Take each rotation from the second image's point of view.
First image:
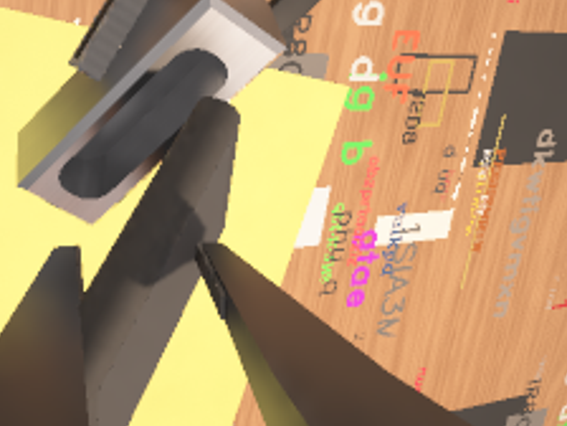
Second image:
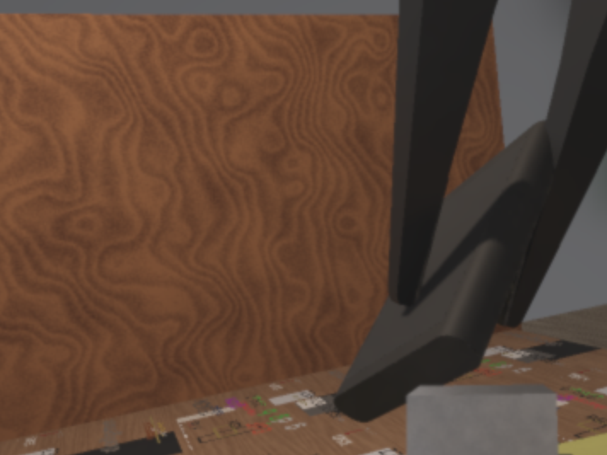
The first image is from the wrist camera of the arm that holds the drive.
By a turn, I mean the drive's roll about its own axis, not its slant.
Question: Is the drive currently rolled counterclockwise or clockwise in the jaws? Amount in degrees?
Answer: clockwise, 3°
